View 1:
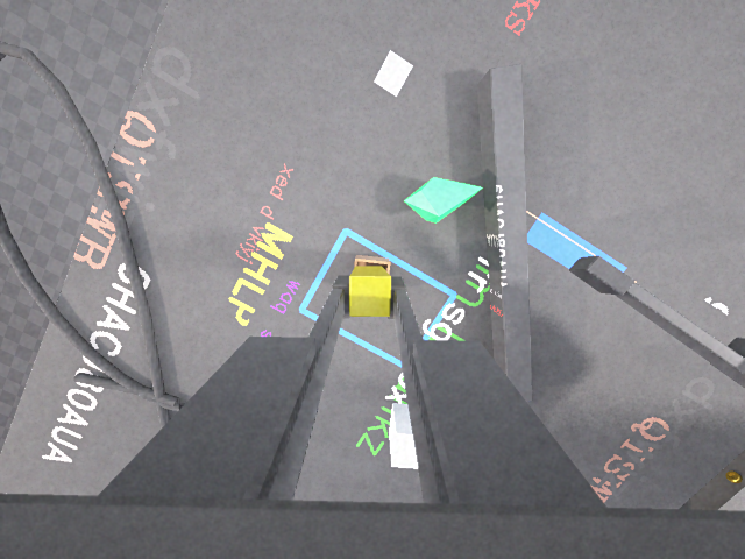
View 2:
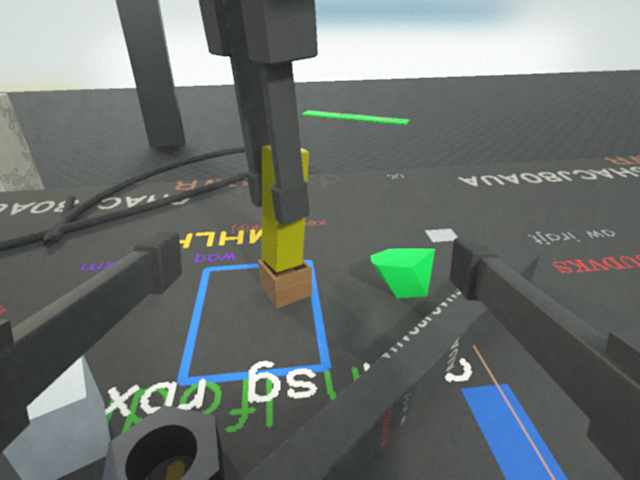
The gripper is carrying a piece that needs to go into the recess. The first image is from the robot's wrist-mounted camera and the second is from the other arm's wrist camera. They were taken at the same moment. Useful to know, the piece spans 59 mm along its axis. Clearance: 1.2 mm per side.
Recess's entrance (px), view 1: [370, 277]
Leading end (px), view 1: [368, 279]
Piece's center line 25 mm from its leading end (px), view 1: [369, 284]
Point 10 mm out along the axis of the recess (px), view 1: [370, 281]
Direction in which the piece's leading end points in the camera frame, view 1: [-0.02, -0.11, 0.99]
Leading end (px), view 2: [281, 261]
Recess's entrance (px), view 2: [284, 264]
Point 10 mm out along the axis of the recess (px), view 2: [283, 247]
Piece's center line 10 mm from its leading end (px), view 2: [282, 244]
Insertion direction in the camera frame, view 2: [0.02, 0.86, 0.51]
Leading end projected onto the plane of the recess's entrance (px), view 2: [281, 263]
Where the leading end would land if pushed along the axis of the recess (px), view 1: [368, 278]
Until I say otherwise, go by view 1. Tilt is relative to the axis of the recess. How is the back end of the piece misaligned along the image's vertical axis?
Tilted up
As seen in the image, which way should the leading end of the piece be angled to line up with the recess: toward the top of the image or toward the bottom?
top
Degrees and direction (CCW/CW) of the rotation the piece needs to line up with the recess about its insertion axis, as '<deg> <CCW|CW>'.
5 CW
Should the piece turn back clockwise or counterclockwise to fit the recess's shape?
clockwise
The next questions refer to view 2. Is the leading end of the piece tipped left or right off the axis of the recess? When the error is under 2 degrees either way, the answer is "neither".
Left
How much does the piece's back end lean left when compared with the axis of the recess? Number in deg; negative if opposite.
-5
